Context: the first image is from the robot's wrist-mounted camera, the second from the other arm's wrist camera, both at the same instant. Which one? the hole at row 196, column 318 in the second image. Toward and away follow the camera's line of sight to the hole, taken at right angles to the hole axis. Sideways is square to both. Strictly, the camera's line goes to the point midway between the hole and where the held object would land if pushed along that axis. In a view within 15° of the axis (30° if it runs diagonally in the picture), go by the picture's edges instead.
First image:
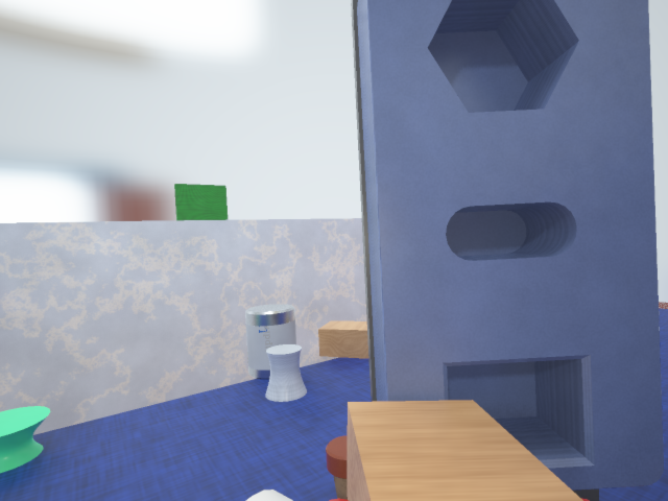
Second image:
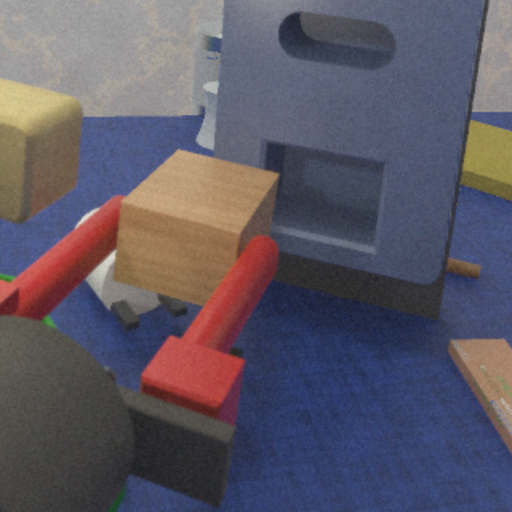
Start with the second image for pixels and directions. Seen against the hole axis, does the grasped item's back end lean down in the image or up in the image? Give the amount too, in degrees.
Up, 1.4°

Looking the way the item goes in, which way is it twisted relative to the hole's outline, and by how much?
Clockwise, 3.5°

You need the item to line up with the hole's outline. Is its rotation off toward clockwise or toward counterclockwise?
It's off toward clockwise.

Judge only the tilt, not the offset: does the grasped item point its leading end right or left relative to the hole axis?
Left

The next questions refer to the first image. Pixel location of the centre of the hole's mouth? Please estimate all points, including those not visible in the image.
(519, 414)

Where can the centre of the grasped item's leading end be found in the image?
(410, 445)

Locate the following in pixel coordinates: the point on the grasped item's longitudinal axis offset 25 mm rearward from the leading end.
(432, 490)

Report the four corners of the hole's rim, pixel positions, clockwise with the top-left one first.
(448, 368), (585, 360), (588, 460), (453, 468)

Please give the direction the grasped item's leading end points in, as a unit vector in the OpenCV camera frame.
[-0.06, 0.01, 1.00]

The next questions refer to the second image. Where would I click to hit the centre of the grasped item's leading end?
(223, 195)

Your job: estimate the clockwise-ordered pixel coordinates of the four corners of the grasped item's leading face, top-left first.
(178, 149), (279, 173), (268, 242), (169, 217)

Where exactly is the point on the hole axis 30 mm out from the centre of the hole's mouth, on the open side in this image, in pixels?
(300, 226)

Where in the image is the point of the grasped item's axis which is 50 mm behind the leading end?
(183, 246)

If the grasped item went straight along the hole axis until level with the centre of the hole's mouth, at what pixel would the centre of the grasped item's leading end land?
(225, 193)

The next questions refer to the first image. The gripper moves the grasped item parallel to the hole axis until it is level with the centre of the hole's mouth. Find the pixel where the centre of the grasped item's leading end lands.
(408, 441)

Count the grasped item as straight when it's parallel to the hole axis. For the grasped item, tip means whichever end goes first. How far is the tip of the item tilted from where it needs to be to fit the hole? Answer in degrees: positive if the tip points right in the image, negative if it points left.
-3.3°

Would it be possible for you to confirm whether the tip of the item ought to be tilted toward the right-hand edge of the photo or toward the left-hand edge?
It ought to be tilted toward the right-hand edge.
